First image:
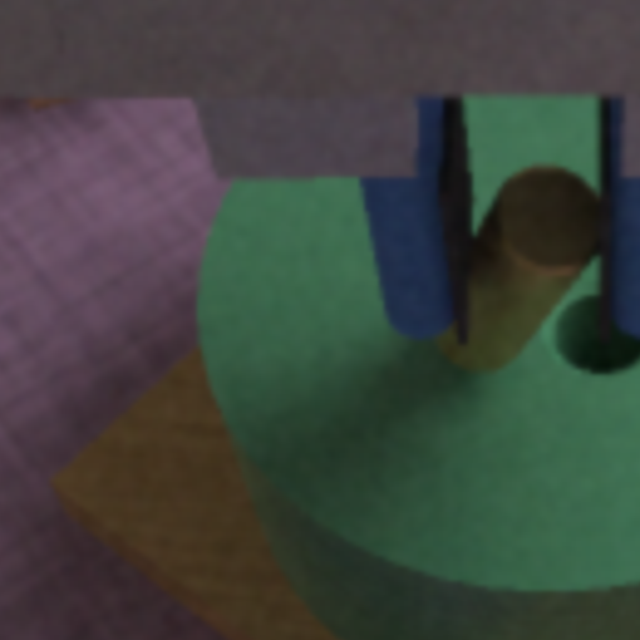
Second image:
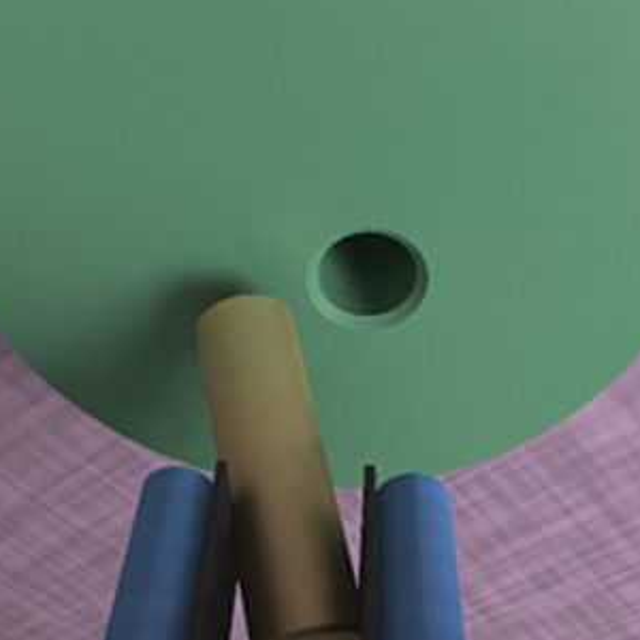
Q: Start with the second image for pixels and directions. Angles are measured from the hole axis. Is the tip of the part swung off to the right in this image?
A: No.
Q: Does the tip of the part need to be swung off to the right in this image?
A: Yes.
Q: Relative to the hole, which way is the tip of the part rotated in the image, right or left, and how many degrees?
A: Left, 15.5 degrees
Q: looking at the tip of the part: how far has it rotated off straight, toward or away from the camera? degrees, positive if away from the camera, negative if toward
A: -18.6°
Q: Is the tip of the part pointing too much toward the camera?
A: Yes
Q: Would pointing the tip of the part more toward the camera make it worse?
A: Yes
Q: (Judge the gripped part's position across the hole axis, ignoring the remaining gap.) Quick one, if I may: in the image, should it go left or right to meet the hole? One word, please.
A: right
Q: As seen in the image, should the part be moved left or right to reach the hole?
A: Right
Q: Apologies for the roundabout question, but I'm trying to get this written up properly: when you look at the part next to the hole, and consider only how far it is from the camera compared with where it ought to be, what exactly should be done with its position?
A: Move it closer to the camera
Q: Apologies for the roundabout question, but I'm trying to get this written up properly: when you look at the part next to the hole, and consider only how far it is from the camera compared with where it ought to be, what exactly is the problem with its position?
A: It's too far from the camera
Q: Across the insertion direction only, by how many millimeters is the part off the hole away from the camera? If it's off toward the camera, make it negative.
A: +4.5 mm
